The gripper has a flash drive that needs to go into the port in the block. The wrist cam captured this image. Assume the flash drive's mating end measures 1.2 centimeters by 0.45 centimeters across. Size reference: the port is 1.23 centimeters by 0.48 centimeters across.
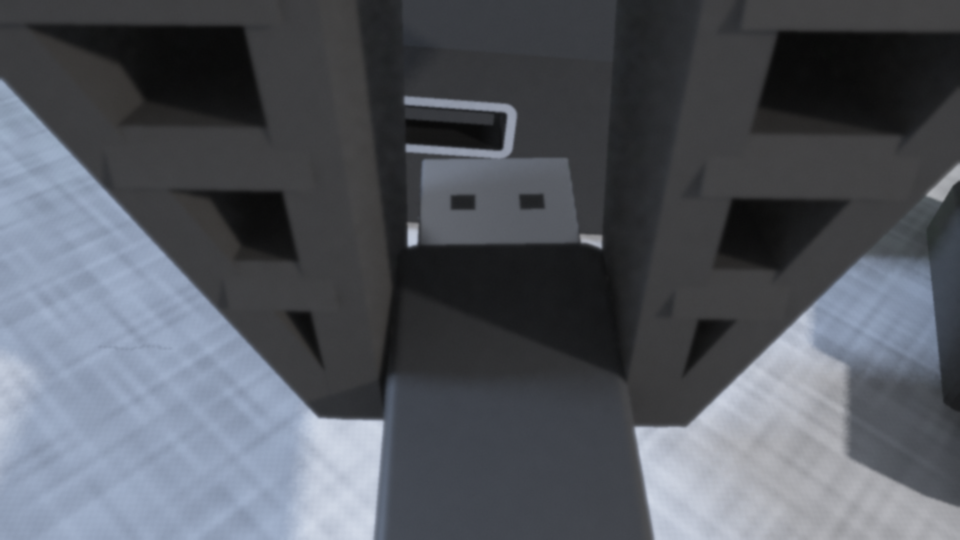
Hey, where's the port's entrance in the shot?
(446, 127)
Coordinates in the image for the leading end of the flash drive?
(495, 178)
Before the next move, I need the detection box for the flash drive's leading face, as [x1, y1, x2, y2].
[421, 155, 568, 200]
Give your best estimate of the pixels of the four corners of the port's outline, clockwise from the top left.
(386, 102), (508, 111), (503, 151), (386, 142)
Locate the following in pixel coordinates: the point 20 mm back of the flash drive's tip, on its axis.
(503, 368)
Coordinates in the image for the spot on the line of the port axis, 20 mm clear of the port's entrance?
(437, 257)
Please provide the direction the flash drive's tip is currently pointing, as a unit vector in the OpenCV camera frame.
[-0.01, -0.71, 0.71]
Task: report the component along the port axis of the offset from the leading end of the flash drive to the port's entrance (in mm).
15.7 mm
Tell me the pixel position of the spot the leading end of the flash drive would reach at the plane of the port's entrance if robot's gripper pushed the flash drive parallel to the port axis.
(493, 83)
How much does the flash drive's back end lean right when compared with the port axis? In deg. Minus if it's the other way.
1
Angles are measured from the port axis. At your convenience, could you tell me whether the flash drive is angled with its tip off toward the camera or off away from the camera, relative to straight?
Toward
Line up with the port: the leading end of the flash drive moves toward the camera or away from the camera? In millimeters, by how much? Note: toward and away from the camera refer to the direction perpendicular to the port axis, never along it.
away, 5.2 mm
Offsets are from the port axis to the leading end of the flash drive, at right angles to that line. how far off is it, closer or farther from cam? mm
closer, 5.2 mm
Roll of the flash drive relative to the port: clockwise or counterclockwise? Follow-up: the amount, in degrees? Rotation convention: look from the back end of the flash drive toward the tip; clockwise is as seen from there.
counterclockwise, 5 degrees
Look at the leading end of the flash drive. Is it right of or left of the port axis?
right
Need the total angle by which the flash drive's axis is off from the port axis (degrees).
3 degrees
